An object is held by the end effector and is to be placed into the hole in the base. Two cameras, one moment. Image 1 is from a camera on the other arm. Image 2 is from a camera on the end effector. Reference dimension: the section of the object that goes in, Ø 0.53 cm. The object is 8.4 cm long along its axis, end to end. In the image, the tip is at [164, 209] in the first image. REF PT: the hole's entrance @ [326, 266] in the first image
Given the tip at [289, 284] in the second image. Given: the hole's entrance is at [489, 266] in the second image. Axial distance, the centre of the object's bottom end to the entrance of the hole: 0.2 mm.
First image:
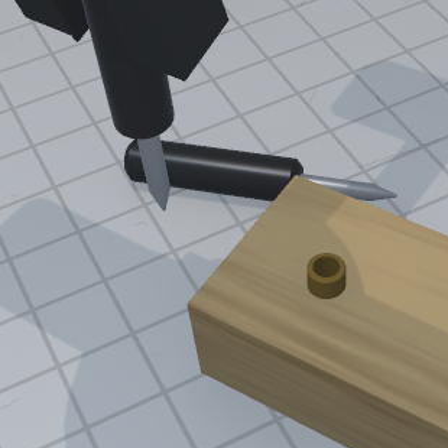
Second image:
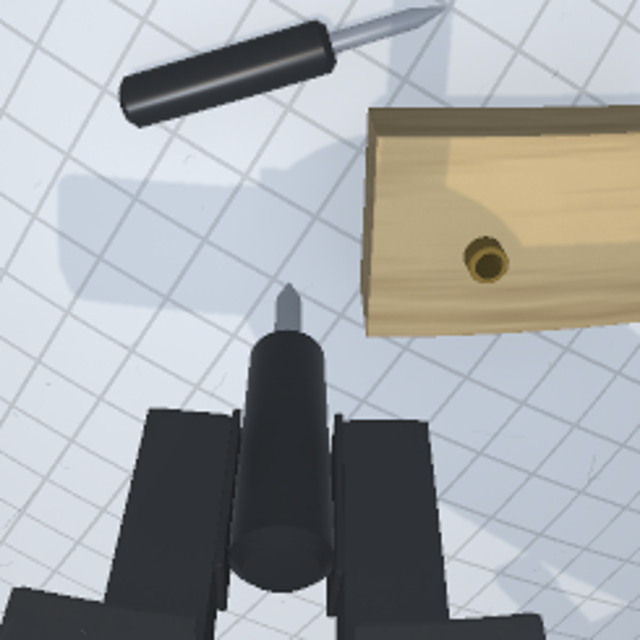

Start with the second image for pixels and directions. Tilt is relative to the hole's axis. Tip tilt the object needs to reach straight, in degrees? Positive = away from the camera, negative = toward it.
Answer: +2°
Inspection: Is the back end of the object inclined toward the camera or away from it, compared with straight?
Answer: The back end is inclined 2° away from the camera.
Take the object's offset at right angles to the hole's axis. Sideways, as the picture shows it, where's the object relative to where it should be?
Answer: Too far left
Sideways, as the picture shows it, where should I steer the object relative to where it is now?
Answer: Further right
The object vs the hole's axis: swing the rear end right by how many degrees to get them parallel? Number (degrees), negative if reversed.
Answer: -1
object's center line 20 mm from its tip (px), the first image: [151, 153]
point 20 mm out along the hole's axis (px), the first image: [325, 208]
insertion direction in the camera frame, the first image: [0.05, 0.62, 0.78]
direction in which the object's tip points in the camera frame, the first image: [0.05, 0.59, 0.81]
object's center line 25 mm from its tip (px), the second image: [287, 342]
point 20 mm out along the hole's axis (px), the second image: [510, 306]
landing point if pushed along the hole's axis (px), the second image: [289, 283]
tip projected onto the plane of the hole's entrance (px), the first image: [164, 210]
